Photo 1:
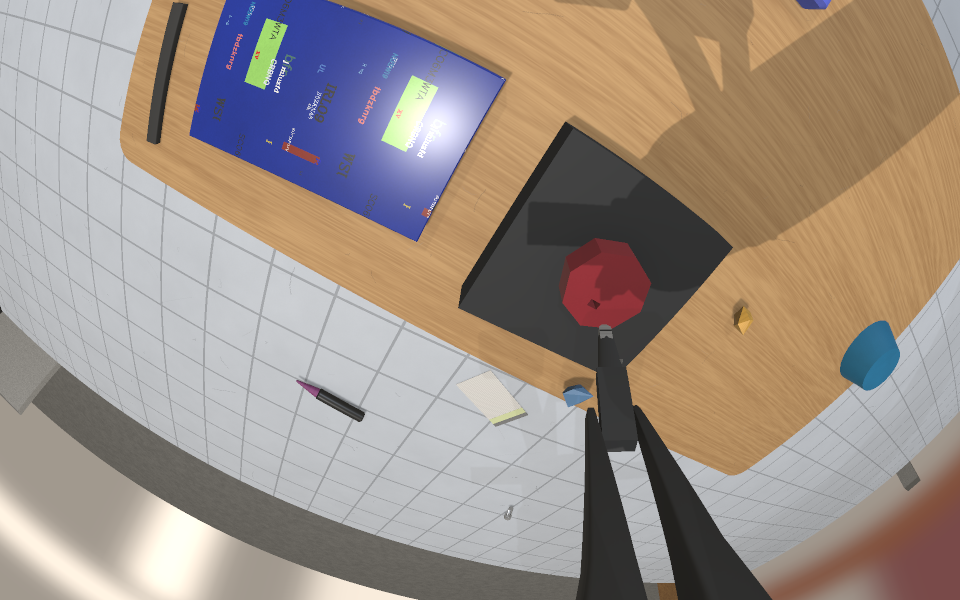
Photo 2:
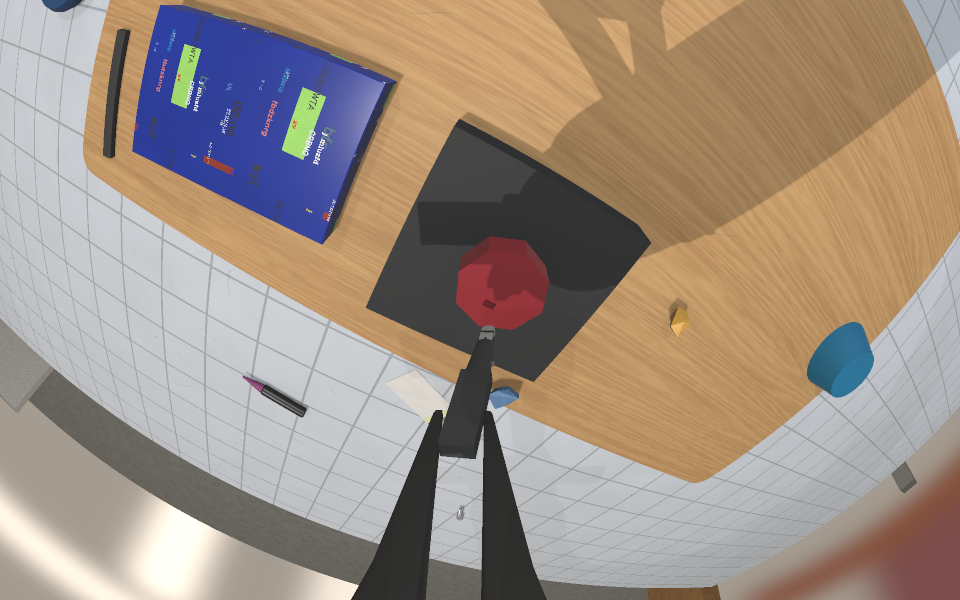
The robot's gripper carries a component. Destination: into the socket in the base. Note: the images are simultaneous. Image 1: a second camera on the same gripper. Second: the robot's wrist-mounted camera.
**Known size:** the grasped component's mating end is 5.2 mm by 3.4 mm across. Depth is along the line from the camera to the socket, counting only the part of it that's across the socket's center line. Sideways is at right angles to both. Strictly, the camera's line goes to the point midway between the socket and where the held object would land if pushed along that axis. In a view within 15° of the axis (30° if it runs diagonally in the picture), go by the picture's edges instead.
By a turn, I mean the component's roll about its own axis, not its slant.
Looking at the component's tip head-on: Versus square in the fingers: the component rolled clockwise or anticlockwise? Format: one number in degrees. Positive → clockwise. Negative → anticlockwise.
6
